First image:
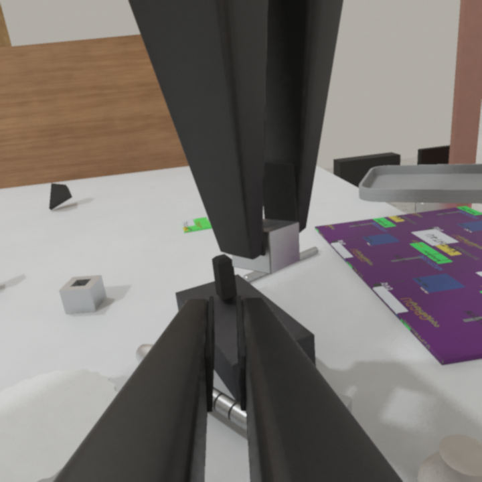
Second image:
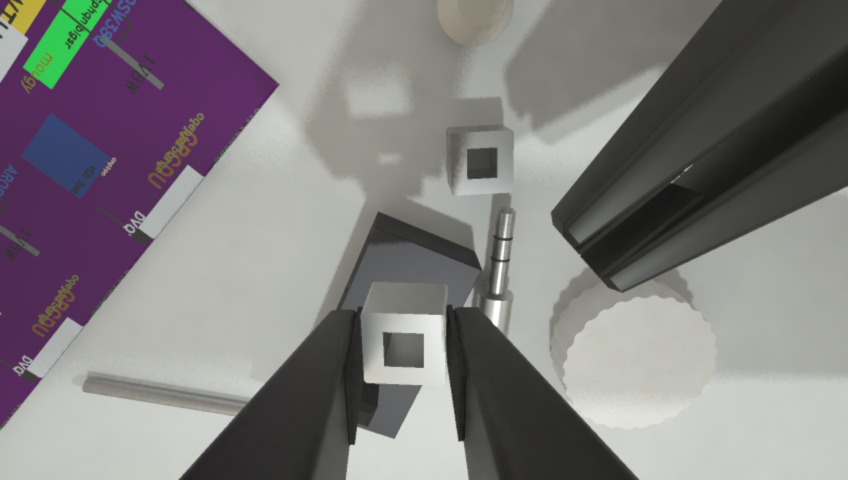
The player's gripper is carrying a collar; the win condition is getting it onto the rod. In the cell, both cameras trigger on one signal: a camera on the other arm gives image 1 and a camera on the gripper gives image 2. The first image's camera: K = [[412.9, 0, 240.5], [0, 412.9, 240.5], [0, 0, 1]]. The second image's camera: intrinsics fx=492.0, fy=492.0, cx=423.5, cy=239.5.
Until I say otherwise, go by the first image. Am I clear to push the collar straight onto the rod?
No. Swing the collar's rear end 2 degrees left and 6 degrees to the near side, pivoting on its leading end. Roll it 24 degrees clockwise, as seen from its rear end. Shift the collar 17.9 mm left and 36.5 mm to the far side. Then push it straight on.
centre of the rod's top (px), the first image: (221, 256)
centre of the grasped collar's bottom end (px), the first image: (266, 263)
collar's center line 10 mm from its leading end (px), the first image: (265, 237)
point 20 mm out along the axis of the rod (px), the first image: (216, 214)
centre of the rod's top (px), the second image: (360, 417)
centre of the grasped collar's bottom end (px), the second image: (410, 315)
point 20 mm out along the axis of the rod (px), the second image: (353, 470)
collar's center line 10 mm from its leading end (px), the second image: (405, 338)
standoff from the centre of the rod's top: 9.6 mm
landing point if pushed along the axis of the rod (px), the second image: (409, 298)
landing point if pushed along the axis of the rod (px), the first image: (268, 287)
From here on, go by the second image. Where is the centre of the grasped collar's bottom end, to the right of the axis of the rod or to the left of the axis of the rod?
right
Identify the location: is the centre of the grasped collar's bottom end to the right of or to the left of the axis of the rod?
right
